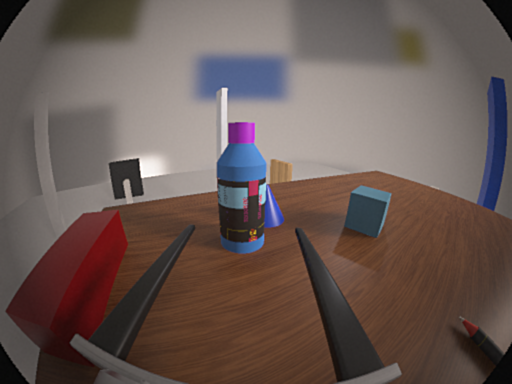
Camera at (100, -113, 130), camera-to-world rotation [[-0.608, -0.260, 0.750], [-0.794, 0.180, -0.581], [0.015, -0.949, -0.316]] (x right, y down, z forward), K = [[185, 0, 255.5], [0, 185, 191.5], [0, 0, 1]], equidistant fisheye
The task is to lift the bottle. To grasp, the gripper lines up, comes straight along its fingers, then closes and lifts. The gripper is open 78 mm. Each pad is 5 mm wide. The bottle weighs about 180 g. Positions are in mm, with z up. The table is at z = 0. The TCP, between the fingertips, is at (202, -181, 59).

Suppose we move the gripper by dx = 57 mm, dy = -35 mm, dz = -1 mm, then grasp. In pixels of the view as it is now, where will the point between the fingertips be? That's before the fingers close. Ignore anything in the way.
(241, 200)

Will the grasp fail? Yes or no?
No
